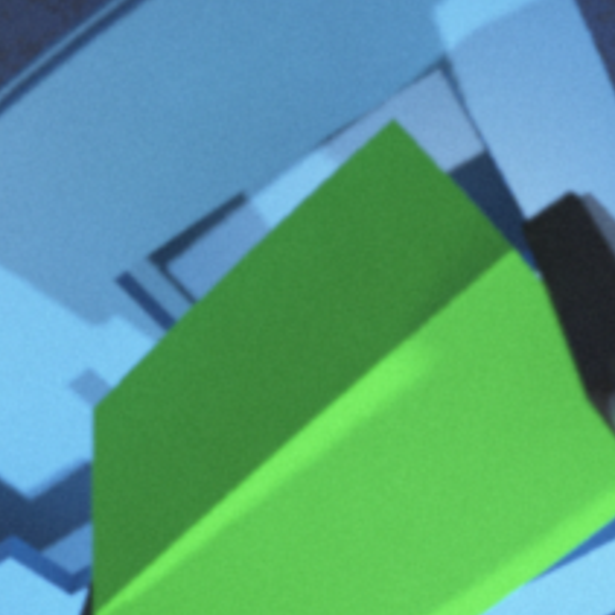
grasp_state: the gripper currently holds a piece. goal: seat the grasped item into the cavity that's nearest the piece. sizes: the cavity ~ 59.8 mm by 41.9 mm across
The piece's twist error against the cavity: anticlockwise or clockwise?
The twist error is anticlockwise.

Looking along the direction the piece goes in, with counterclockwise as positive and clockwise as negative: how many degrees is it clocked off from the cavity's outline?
9°

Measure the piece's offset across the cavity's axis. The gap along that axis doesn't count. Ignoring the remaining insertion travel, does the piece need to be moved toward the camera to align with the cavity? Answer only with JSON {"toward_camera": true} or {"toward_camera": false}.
{"toward_camera": true}

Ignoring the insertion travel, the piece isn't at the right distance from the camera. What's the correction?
Bring it closer to the camera.

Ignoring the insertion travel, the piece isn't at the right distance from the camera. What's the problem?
It's too far from the camera.

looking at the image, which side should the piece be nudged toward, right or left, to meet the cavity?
right

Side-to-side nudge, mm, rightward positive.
5 mm

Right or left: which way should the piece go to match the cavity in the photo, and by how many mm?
Right, 5 mm

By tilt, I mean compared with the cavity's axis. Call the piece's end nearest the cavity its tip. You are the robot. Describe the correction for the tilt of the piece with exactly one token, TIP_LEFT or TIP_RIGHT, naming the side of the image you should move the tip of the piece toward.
TIP_RIGHT

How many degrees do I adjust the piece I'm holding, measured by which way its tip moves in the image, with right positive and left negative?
5°

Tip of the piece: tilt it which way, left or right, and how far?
5° to the right

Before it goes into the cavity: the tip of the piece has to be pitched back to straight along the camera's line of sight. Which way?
Toward the lens
